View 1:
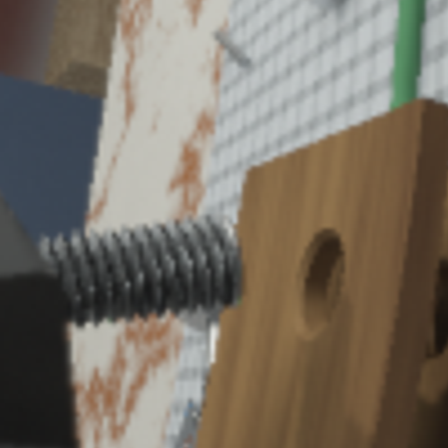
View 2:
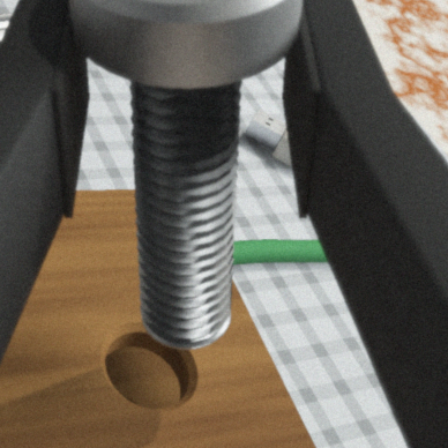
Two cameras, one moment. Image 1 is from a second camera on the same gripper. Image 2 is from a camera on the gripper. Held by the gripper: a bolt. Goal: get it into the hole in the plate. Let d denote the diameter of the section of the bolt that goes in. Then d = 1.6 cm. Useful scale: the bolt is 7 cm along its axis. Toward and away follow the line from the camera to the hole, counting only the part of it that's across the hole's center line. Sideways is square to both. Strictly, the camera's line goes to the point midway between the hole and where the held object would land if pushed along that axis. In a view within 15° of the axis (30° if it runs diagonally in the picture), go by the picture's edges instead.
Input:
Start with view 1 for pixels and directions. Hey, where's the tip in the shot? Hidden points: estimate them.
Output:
[231, 260]
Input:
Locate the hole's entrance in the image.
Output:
[317, 283]
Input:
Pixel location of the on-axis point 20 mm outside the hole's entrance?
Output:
[207, 258]
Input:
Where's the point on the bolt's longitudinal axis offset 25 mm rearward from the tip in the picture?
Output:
[78, 281]
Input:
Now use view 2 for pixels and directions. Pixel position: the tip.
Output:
[185, 314]
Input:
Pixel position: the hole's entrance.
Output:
[149, 364]
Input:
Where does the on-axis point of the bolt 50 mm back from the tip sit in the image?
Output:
[185, 78]
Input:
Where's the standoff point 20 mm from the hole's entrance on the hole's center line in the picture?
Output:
[188, 295]
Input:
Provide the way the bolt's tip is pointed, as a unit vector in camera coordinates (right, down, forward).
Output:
[0.00, 0.81, 0.58]
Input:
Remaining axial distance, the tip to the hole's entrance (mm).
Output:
16.5 mm
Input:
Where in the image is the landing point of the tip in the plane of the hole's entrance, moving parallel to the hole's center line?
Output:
[154, 371]
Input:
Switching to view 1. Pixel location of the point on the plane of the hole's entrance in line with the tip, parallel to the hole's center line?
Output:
[321, 281]
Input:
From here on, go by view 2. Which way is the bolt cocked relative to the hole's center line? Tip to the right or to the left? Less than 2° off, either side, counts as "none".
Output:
Right
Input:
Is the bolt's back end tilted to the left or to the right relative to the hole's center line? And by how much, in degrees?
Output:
Left, 19°
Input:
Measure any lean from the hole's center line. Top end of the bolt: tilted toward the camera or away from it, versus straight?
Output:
Toward
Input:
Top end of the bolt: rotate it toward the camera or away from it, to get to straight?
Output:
Away
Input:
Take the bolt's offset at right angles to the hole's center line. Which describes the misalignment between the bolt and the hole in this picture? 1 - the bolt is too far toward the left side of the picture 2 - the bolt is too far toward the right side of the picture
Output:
2
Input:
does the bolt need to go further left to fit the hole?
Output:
yes
